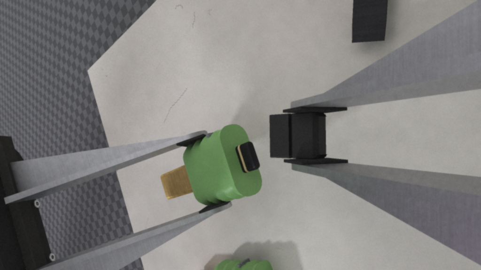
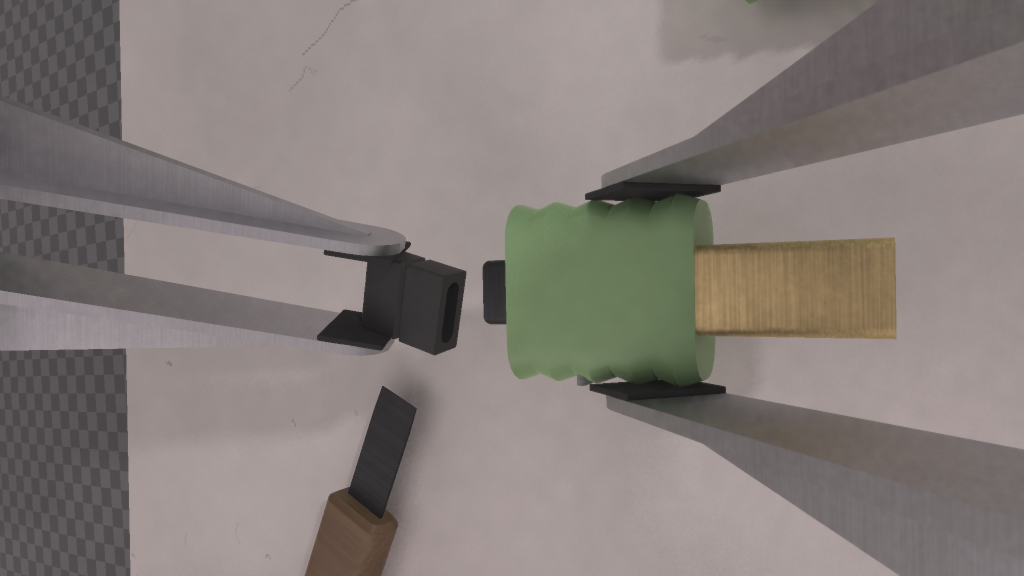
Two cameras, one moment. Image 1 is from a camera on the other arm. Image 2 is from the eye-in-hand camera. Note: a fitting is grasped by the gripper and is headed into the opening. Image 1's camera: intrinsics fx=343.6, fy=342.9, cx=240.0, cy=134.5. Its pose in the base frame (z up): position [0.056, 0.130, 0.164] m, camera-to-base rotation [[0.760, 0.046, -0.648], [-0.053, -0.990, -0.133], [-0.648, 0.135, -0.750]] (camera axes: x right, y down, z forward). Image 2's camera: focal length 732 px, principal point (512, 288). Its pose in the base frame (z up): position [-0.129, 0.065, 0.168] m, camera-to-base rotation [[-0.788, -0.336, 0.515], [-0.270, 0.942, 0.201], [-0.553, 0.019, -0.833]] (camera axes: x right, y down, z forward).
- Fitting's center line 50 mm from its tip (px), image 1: (197, 175)
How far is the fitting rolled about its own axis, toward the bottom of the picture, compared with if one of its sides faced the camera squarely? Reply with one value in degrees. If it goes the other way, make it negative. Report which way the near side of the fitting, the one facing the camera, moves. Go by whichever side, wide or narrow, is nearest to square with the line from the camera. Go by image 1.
-3
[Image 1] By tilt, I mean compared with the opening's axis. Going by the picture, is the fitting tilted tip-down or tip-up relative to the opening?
tip-up
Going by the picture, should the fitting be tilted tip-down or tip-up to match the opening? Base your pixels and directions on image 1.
tip-down
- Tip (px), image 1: (253, 154)
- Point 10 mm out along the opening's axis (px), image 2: (485, 325)
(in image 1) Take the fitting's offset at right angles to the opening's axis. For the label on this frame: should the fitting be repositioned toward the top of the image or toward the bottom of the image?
Top
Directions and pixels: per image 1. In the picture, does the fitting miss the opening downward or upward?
It misses downward in the picture.
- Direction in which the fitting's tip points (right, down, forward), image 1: [0.62, -0.28, -0.73]
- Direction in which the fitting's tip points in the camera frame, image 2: [-0.89, 0.01, 0.46]
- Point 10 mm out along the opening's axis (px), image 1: (259, 136)
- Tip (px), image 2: (486, 292)
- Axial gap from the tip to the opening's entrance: 10.9 mm
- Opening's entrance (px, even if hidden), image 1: (276, 136)
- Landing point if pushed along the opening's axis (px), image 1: (272, 155)
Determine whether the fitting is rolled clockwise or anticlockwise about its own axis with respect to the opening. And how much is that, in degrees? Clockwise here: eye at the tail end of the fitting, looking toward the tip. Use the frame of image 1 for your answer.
Clockwise, 9°
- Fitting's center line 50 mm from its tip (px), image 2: (722, 289)
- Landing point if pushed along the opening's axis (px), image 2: (446, 279)
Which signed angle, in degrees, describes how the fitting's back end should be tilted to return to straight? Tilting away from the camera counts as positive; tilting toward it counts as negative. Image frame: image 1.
-6°
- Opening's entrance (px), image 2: (450, 313)
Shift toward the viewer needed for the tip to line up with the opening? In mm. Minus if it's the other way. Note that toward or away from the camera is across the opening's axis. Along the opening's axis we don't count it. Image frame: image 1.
-2.8
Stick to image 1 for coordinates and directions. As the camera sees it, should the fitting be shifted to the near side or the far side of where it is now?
the far side
